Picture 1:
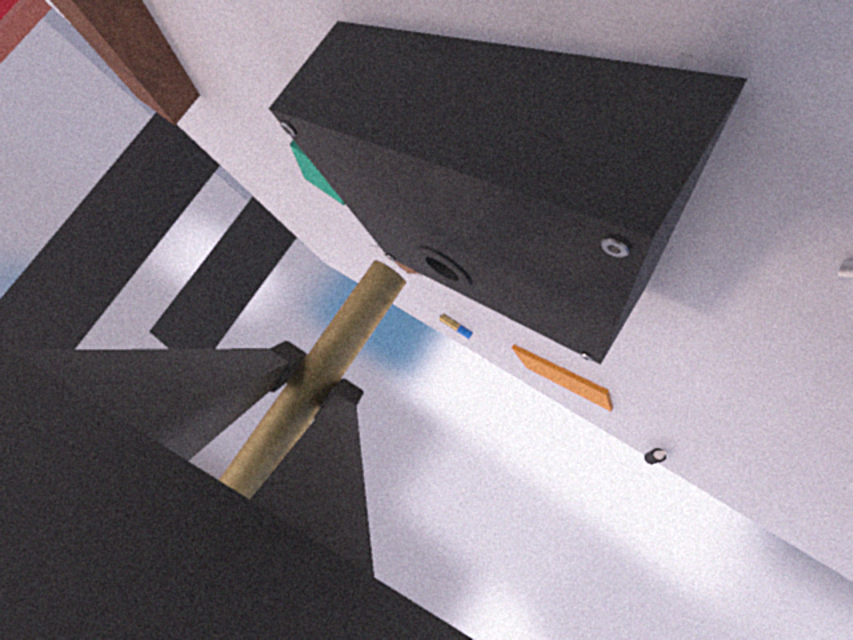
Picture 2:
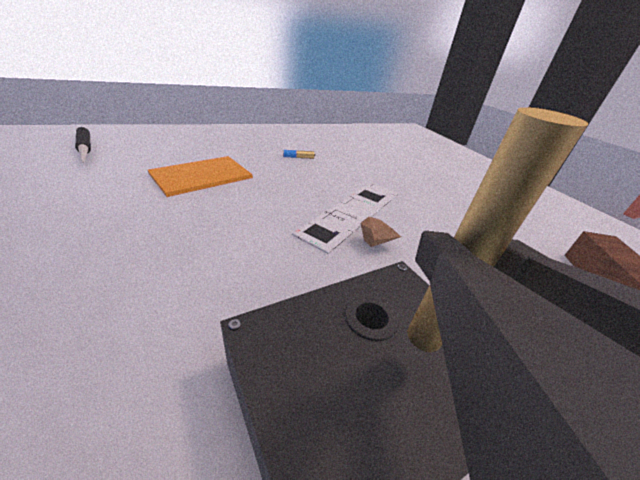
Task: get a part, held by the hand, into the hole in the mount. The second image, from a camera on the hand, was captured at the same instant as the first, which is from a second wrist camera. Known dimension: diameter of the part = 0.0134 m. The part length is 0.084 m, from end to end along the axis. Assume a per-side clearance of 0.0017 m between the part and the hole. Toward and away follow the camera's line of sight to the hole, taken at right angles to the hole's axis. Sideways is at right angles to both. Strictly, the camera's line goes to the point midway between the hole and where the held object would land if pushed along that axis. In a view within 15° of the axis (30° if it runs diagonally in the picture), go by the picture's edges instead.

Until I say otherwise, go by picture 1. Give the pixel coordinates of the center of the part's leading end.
[390, 272]
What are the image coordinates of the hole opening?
[441, 269]
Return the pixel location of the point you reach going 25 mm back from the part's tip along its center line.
[347, 333]
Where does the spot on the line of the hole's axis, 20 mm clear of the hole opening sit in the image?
[414, 309]
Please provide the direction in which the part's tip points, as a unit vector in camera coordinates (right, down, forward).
[0.55, -0.82, 0.15]
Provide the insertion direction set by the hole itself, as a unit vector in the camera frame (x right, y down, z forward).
[0.55, -0.83, 0.12]
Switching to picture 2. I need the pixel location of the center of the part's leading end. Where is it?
[424, 336]
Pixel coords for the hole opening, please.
[372, 315]
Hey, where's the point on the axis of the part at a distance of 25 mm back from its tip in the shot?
[447, 295]
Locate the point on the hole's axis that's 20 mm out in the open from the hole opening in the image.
[381, 287]
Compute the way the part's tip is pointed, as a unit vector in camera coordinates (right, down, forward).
[-0.10, 0.78, 0.62]
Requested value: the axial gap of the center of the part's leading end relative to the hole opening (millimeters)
17
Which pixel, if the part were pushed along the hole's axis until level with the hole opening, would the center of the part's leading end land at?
[411, 360]
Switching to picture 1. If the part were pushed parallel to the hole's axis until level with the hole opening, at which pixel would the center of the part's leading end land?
[417, 231]
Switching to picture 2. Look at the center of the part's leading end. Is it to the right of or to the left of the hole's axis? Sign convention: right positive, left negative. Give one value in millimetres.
23
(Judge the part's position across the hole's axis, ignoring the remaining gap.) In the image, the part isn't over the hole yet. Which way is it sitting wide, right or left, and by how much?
Right, 23 mm
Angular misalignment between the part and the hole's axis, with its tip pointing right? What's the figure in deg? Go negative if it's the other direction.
-1
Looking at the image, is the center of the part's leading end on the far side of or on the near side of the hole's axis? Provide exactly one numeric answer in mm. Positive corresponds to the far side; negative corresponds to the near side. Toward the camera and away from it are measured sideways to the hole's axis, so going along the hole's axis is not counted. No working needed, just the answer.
-13
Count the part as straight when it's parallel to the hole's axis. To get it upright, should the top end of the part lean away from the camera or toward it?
away
